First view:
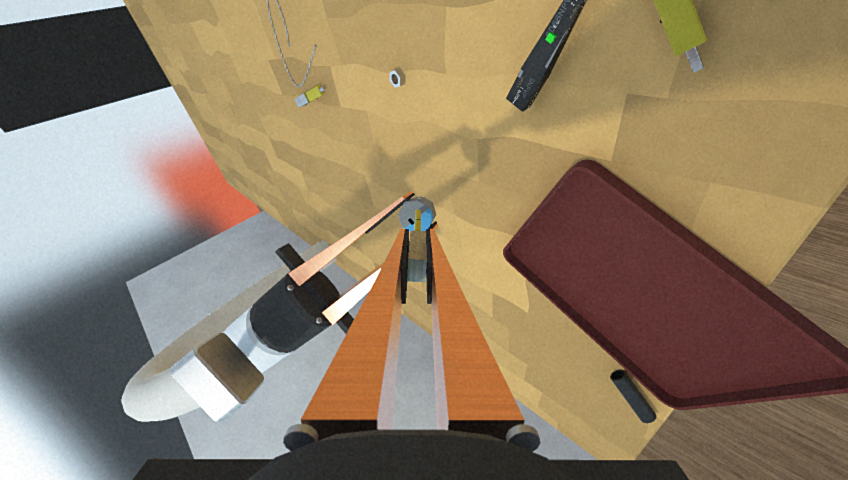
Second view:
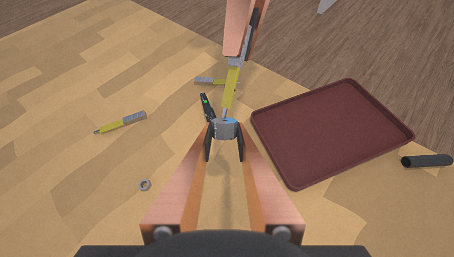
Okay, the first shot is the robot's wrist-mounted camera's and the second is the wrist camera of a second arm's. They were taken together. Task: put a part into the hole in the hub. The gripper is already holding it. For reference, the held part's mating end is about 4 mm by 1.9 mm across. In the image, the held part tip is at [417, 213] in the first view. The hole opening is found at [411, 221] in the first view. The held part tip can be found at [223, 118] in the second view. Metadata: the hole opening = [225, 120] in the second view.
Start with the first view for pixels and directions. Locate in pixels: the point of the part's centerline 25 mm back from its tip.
[417, 226]
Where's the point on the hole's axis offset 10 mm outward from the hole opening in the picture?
[408, 224]
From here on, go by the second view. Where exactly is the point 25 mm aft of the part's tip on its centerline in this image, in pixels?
[229, 91]
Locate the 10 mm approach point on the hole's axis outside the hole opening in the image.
[225, 109]
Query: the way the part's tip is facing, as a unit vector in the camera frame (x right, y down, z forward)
[-0.21, 0.95, 0.21]
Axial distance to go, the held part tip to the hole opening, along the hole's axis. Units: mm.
0.7 mm
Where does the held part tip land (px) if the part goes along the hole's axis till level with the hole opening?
[223, 118]
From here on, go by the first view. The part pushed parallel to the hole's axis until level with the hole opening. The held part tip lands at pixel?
[418, 213]
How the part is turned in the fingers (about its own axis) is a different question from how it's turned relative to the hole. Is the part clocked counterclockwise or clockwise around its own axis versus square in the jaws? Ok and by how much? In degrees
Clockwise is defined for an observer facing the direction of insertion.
Hard to tell from this view: probably between 15 degrees clockwise and 25 degrees counterclockwise. A closer look or another angle would help.
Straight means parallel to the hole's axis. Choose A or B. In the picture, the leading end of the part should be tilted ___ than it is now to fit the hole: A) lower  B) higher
A
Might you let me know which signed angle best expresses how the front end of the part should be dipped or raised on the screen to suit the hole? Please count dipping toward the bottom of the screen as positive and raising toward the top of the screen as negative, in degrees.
+7°
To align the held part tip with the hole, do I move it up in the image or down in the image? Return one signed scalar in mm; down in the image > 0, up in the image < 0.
5.8
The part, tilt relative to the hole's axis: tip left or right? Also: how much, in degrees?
10 degrees left
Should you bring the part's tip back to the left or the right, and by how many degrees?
The right, 10°
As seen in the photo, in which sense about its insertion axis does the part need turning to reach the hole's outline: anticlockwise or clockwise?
anticlockwise
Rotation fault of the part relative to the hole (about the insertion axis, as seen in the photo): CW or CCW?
CW
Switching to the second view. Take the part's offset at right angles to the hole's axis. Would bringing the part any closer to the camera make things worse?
No
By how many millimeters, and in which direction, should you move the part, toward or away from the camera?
7.3 mm toward the camera
